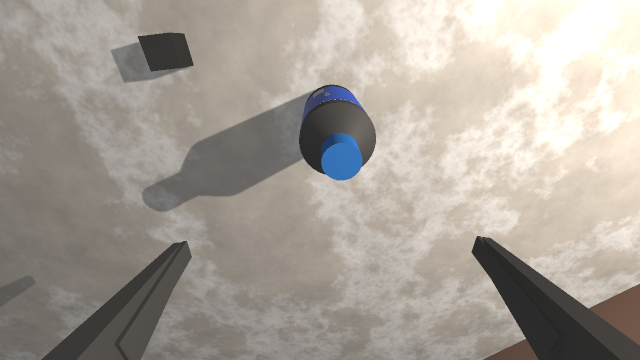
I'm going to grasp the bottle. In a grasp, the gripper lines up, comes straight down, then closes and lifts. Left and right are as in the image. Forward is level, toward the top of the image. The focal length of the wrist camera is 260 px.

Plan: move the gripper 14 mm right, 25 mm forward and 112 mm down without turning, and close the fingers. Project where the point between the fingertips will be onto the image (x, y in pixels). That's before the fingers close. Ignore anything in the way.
(344, 107)

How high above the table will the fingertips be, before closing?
115 mm

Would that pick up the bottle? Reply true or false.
false
